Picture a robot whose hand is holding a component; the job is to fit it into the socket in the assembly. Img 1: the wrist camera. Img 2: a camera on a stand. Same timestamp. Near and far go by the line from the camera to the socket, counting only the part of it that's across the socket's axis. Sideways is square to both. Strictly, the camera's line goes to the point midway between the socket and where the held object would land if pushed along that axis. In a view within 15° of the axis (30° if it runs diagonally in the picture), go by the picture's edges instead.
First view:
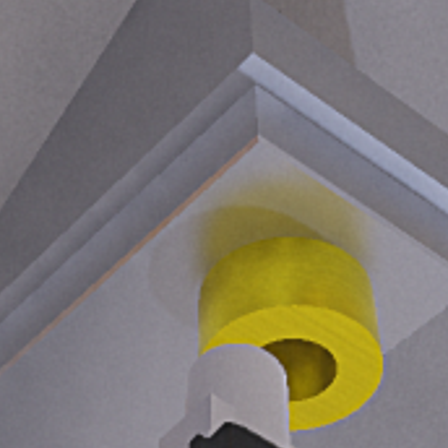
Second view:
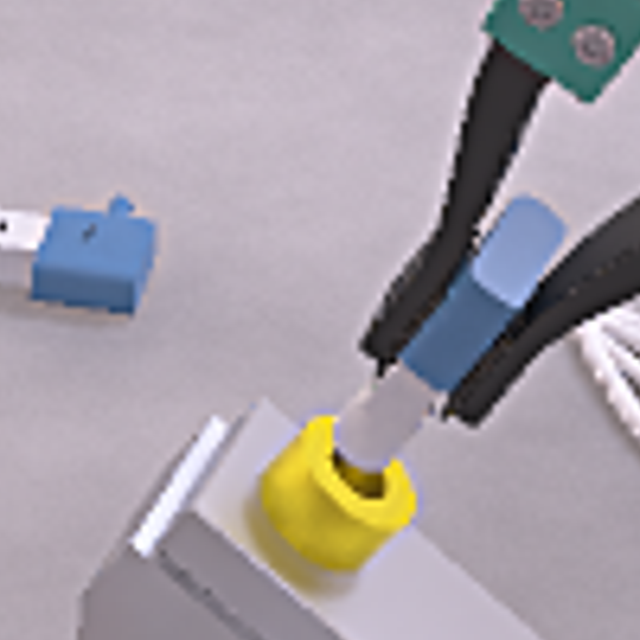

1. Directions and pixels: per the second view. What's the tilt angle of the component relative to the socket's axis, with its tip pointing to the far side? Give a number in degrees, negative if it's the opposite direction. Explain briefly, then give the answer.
Tip at (360, 444)
30 mm back along its center line: (475, 304)
If it were straight, that would be at (497, 306)
The difference has a component of 12.7 px to the near side
At about 3.75 px/mm, that's 12.7 / 3.75 = 3.4 mm
Its rear end leans asin(3.4 / 30) = 7° that way, so its tip points to the far side
Answer: 7
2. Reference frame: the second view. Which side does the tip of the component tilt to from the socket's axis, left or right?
right
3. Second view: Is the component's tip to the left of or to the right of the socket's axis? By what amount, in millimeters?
left, 2.6 mm
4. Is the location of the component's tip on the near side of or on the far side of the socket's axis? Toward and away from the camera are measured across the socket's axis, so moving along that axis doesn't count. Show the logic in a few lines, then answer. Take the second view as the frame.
The second view: tip at (360, 444), socket at (359, 471)
The first view: tip at (236, 380), socket at (290, 370)
Let g be the gap along the axis, d the offset away from the second view's camera, and s the offset to the right in the second view
s ≈ -2.6 mm
In the second view it looks 2.8 mm out along the axis: 0.85 g + 0.53 d = 2.8
In the first view it looks -5.3 mm across the axis (right is positive): 0.61 d - 0.8 s = -5.3
Solving: g = 10.8 mm, d = -12.1 mm
Answer: near side
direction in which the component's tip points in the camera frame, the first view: [0.00, -0.49, 0.87]
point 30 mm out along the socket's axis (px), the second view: (492, 338)
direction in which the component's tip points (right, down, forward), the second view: [-0.44, 0.52, 0.74]
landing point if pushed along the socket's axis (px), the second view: (313, 491)
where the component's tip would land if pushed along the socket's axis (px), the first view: (234, 300)
